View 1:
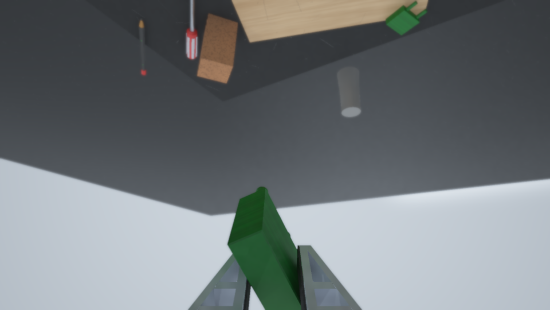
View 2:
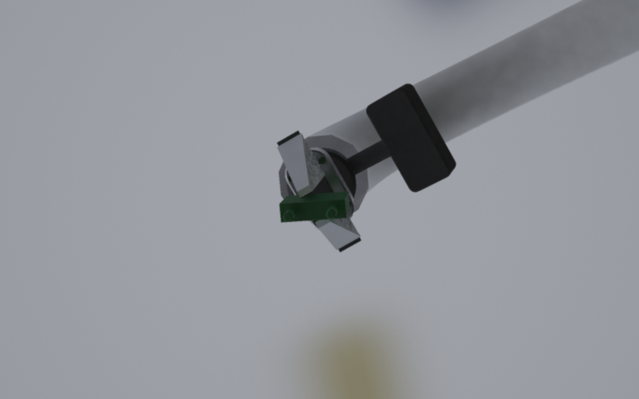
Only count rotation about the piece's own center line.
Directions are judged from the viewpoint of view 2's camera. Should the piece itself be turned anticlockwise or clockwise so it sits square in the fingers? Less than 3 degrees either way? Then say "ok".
anticlockwise

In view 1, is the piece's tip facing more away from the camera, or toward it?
away
